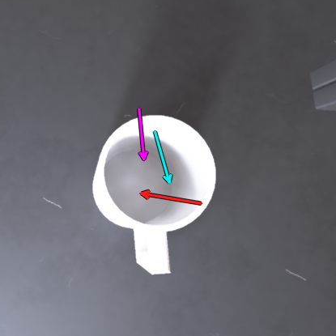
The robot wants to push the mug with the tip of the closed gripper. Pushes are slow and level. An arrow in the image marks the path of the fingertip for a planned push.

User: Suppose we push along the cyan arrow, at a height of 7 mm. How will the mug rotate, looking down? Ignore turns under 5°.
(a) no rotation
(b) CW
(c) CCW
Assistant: b
